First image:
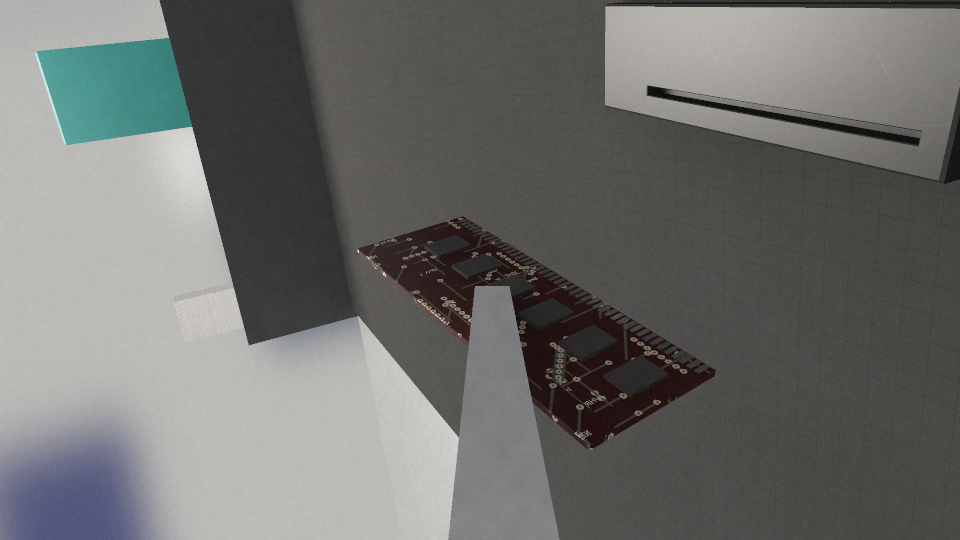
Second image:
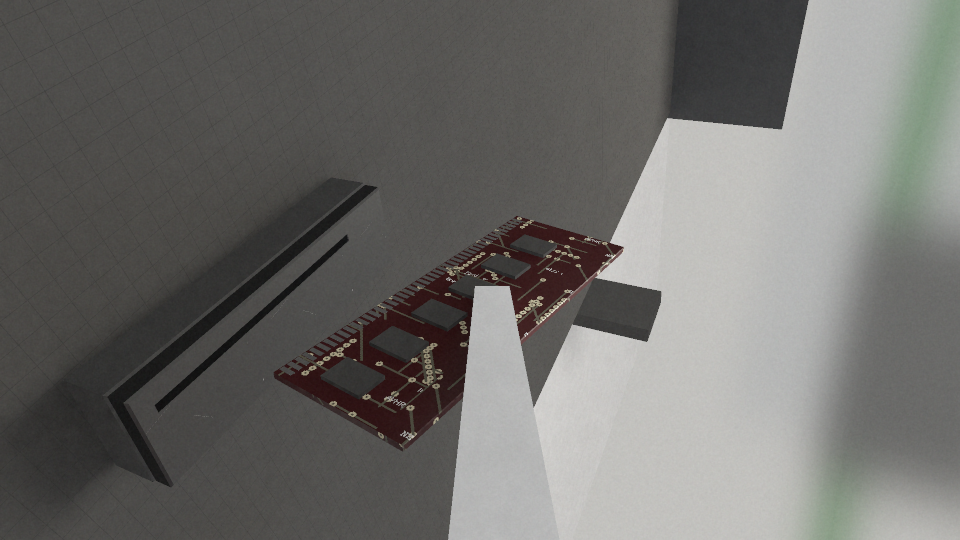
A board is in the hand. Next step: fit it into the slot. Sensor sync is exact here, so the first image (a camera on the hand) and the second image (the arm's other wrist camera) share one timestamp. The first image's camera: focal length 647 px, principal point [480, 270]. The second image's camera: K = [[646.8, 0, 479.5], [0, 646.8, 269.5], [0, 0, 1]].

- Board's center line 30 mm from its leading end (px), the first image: [469, 319]
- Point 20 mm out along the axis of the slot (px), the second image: [315, 323]
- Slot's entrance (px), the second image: [267, 310]
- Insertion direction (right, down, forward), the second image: [-0.90, -0.19, 0.39]
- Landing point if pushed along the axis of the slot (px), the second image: [224, 236]
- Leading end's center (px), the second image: [418, 281]
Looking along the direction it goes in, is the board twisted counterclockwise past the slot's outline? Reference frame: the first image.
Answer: No.
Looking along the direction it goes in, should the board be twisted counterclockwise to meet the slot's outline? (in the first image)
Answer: Yes.
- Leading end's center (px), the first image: [564, 280]
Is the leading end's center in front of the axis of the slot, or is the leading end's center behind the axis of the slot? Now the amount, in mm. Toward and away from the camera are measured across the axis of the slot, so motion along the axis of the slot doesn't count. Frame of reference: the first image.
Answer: Behind, 7.0 mm
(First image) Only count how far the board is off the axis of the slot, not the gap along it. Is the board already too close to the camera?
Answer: No
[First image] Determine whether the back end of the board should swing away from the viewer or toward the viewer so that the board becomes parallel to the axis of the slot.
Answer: Away
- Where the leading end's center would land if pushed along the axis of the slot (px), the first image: [759, 225]
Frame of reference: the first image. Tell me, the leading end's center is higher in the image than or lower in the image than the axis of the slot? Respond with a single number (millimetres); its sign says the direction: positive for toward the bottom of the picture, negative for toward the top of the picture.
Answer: 32.9
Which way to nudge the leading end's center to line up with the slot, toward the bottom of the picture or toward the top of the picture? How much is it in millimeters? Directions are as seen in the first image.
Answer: Up, 32.9 mm
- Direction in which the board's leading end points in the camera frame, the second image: [-0.81, -0.29, 0.51]
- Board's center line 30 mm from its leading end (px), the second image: [515, 318]
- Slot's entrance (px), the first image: [753, 109]
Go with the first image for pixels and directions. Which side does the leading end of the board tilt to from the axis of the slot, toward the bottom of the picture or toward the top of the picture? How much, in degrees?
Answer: Up, 4°
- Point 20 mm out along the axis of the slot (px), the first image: [698, 120]
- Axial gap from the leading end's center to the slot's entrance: 67.0 mm
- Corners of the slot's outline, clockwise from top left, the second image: [158, 402], [345, 235], [347, 242], [161, 410]
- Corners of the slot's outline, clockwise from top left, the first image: [649, 86], [916, 130], [913, 144], [648, 95]
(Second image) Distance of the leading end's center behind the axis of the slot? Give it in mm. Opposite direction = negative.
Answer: -27.8
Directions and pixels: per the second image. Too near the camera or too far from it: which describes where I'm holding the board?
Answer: Too near the camera.
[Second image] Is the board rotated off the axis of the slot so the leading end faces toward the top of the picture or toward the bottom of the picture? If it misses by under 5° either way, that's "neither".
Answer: Up
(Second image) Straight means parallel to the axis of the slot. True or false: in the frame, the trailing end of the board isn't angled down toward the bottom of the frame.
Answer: False
